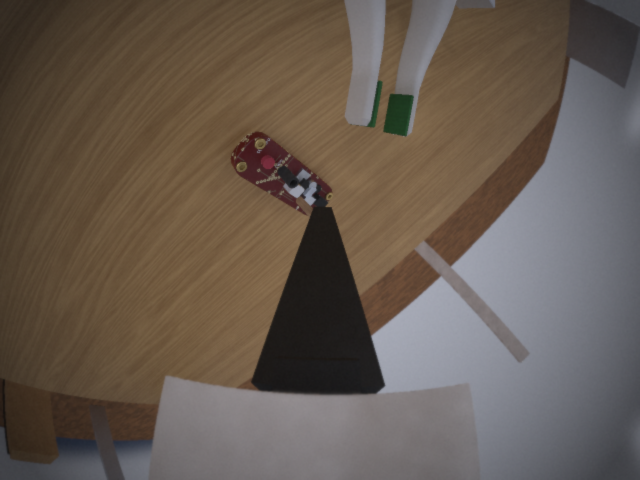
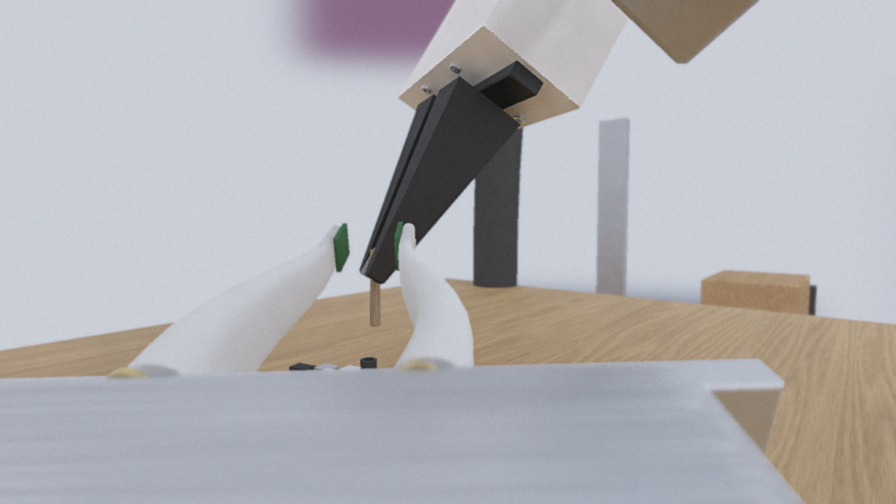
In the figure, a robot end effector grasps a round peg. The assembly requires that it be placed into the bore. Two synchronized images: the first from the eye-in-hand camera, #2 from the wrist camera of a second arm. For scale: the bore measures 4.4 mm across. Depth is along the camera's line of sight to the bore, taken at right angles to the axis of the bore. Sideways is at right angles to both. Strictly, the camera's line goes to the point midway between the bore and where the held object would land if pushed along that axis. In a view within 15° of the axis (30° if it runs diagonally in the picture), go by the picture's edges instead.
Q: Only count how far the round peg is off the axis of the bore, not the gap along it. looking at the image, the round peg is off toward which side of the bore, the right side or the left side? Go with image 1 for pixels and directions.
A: the left side
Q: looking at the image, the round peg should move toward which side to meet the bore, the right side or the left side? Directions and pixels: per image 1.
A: the right side
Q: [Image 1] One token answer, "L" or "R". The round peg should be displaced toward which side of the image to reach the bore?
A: R
